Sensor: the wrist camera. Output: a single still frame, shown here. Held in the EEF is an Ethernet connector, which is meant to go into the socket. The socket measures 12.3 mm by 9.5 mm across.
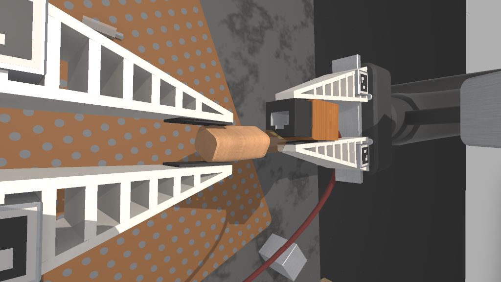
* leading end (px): (276, 140)
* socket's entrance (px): (279, 118)
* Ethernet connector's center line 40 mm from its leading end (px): (217, 143)
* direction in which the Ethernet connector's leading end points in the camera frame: [0.71, -0.04, 0.70]
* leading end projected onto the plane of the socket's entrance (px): (279, 140)
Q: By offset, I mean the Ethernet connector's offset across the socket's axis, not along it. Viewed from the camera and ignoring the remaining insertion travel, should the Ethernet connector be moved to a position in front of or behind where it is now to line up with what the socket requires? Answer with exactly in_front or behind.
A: behind
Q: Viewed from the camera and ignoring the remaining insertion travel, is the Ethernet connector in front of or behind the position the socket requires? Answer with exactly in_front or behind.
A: in_front
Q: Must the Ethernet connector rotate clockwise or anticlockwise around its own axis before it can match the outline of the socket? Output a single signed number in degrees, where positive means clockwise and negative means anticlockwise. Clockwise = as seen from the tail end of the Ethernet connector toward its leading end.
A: -30
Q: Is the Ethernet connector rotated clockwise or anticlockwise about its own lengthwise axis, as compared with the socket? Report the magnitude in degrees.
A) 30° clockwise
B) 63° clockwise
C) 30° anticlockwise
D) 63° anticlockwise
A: A
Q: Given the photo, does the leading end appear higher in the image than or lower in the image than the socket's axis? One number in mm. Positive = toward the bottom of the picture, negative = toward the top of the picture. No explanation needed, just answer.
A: 12
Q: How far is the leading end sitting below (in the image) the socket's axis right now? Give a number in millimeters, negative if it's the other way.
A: 12
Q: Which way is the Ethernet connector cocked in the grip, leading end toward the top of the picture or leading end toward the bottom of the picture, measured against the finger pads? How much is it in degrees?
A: up, 3°
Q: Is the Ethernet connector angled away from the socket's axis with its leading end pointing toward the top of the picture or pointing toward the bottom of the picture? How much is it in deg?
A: up, 2°
